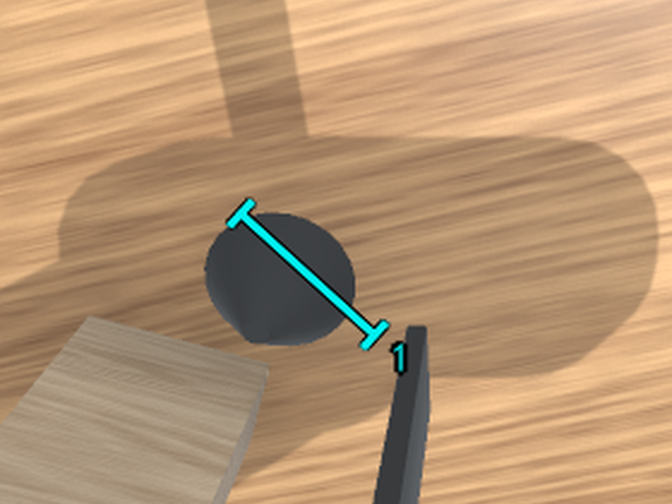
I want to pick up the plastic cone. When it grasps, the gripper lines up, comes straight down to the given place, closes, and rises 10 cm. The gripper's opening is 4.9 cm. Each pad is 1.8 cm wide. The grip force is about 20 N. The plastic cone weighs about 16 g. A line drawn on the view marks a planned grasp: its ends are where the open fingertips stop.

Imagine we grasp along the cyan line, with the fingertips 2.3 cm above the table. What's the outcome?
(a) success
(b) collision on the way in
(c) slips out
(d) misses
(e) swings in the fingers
d
